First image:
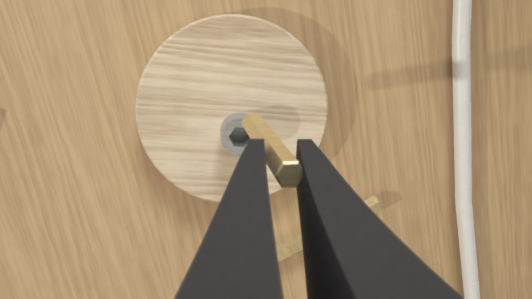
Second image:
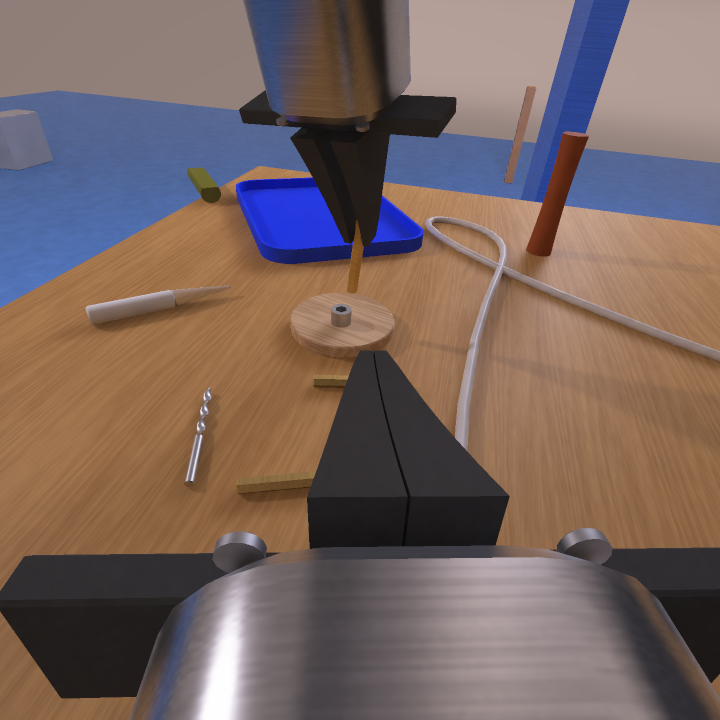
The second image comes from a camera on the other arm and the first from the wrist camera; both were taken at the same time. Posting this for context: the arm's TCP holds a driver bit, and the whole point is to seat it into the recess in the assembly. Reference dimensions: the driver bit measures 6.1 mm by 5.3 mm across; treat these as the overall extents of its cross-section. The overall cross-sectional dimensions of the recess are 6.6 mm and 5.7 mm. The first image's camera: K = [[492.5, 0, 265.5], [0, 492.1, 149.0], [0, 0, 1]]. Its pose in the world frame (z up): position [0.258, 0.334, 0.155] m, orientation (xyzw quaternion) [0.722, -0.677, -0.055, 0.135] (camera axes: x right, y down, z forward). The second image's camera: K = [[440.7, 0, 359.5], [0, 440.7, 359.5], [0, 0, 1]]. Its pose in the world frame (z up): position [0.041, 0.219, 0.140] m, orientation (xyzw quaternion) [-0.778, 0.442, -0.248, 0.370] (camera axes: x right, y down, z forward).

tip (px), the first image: [251, 122]
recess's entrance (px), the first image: [240, 137]
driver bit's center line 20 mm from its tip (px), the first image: [266, 142]
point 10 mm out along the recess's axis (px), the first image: [242, 146]
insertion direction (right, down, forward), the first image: [-0.10, -0.27, 0.96]
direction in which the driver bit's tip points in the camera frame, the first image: [-0.19, -0.28, 0.94]
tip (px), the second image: [351, 291]
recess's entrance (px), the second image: [341, 309]
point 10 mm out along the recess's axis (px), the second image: [342, 293]
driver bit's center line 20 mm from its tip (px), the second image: [356, 257]
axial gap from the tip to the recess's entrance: 9.0 mm
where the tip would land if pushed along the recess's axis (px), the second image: [351, 305]
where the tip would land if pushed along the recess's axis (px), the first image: [249, 115]
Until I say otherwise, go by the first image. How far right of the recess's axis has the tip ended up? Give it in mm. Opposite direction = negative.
2.8
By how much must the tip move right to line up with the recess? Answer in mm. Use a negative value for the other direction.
-2.8
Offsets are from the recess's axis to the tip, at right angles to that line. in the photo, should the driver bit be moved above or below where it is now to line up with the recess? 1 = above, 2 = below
2
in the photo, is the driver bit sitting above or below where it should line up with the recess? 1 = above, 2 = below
1
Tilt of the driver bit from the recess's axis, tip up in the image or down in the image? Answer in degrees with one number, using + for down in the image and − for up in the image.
-1
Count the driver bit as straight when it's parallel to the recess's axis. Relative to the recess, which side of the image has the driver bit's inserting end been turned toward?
Left
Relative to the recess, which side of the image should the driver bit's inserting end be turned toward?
Right
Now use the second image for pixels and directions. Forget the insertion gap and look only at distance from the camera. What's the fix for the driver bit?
Move it toward the camera.
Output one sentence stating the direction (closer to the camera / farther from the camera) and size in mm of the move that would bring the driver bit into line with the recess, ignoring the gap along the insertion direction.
Move it 4.6 mm closer to the camera.
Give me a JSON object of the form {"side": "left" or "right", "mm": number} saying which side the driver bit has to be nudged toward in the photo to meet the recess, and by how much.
{"side": "left", "mm": 5.2}
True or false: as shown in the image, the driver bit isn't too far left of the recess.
True
